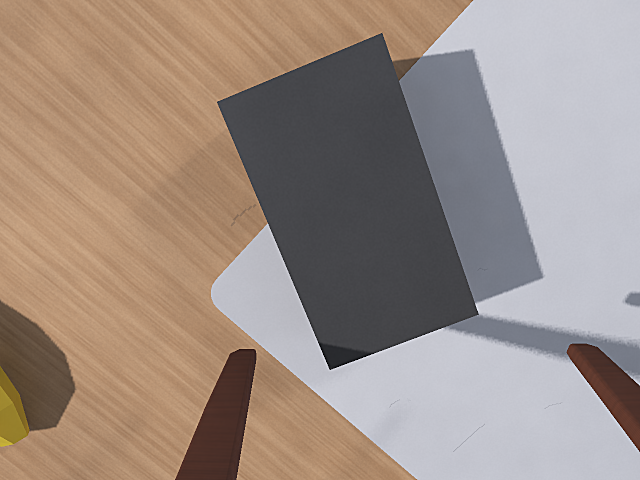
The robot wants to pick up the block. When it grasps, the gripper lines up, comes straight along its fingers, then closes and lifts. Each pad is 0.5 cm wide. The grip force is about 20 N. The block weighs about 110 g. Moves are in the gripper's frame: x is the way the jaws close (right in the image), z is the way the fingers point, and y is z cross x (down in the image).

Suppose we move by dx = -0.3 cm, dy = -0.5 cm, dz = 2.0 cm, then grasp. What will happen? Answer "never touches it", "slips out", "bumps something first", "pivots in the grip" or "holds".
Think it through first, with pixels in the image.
Open fingertips: [254, 297] and [530, 292]
Their height above the table: 1.9 cm
Way in: clear.
The fingers overlap it by 1.3 cm from their tips.
Width at the pads: 5.2 cm
Once gripped, the pads press on it about 10° from head-on.
Weight: about 110 g
Center of mass: [349, 208]
The pads can hold that.
Answer: holds

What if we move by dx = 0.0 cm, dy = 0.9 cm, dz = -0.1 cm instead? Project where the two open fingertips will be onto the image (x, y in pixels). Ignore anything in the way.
[258, 378] and [559, 373]

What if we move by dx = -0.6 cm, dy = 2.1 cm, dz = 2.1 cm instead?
[253, 351] and [501, 347]

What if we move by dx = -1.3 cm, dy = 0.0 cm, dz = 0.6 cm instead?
[215, 339] and [512, 334]

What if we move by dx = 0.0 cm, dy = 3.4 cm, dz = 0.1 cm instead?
[265, 425] and [534, 420]
